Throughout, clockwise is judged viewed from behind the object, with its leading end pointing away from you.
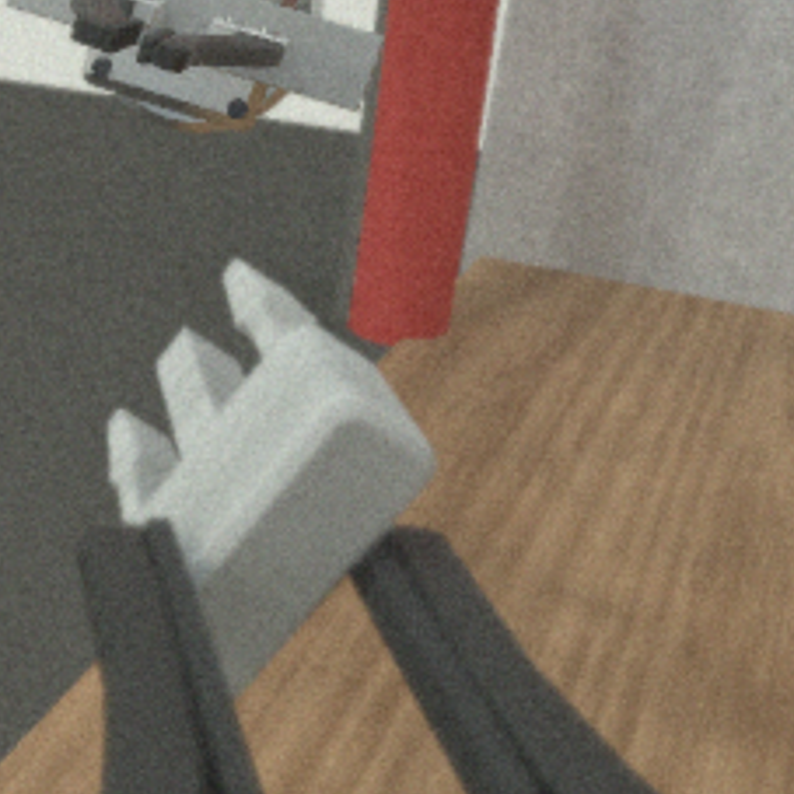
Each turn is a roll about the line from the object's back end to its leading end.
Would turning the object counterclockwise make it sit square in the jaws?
yes

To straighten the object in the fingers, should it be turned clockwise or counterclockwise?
counterclockwise
